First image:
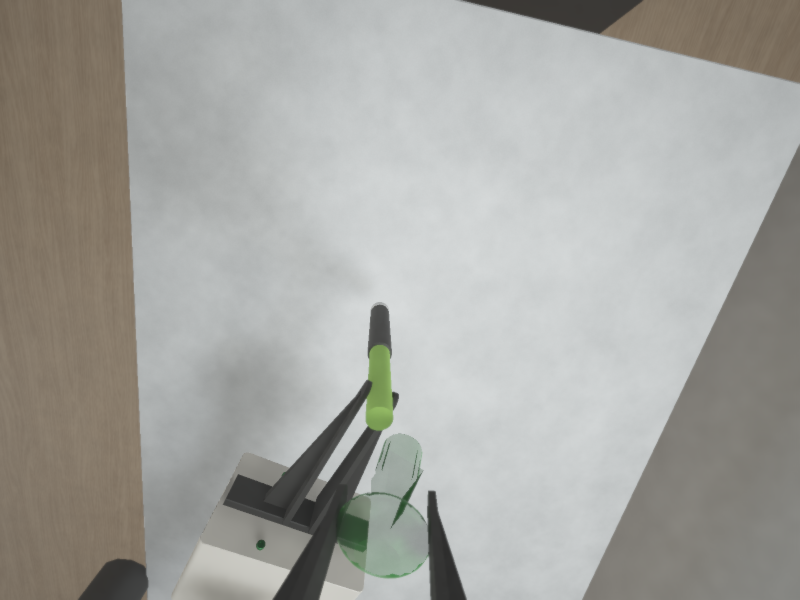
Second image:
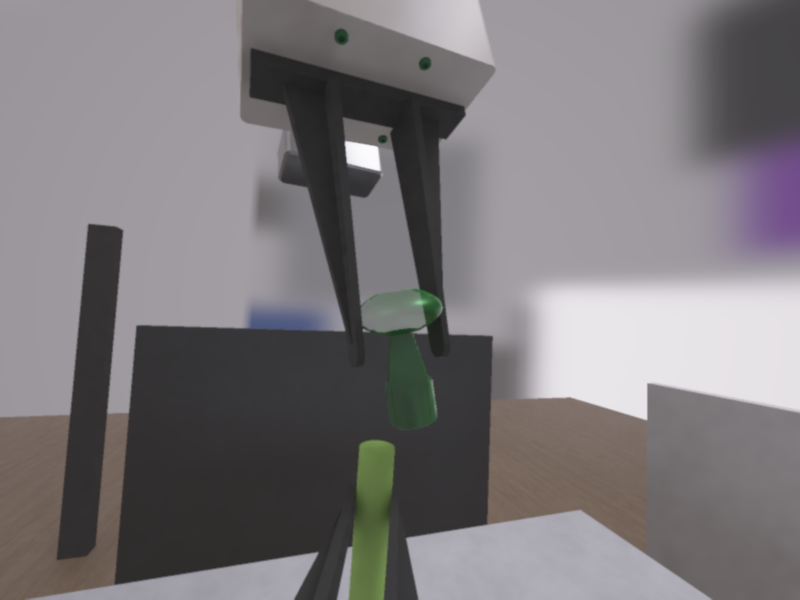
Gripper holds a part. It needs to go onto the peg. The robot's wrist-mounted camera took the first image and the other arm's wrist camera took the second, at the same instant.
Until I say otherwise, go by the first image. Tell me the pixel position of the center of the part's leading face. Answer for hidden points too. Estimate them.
(402, 450)

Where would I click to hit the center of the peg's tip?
(379, 418)

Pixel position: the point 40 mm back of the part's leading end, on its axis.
(382, 534)

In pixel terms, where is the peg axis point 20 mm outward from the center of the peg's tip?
(379, 449)

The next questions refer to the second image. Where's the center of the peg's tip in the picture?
(377, 446)

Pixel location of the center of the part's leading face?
(413, 419)

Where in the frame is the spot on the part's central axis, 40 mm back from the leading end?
(398, 312)

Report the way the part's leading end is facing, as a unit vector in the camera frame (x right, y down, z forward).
[0.14, 0.99, 0.04]

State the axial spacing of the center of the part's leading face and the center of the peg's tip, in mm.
11.6 mm

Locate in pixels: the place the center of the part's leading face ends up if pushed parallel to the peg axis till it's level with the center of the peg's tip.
(411, 451)

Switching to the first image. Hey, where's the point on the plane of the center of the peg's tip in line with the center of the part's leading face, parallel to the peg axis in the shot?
(401, 432)

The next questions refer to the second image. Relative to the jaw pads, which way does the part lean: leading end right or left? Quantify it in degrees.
Right, 7°

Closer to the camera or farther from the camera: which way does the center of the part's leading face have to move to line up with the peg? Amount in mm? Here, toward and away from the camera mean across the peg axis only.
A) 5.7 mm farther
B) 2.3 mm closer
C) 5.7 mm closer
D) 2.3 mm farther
D

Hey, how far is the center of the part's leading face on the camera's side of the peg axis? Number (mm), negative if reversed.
2.3

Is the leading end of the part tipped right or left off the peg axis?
Right

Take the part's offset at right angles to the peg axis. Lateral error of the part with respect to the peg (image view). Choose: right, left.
Right

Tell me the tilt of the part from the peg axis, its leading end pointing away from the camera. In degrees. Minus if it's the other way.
6

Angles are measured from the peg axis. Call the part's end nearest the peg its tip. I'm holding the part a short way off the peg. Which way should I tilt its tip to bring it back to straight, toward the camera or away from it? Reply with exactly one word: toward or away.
toward
